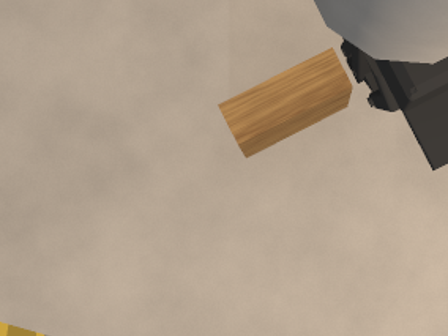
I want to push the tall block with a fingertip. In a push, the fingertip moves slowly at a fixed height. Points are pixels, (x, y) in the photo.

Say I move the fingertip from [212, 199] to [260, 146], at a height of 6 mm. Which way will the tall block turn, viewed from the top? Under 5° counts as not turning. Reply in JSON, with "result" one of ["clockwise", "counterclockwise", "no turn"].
{"result": "no turn"}
